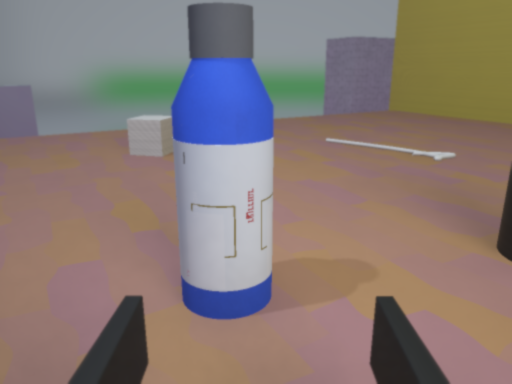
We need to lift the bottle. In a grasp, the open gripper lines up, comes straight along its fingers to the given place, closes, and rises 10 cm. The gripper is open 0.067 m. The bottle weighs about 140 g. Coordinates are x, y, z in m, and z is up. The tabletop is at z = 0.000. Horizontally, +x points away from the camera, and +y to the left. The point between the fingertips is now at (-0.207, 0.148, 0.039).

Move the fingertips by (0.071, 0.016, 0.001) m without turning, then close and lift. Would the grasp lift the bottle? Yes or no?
No

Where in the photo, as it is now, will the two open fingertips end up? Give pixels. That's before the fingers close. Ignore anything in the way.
(149, 234) and (295, 234)

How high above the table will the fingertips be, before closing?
0.040 m
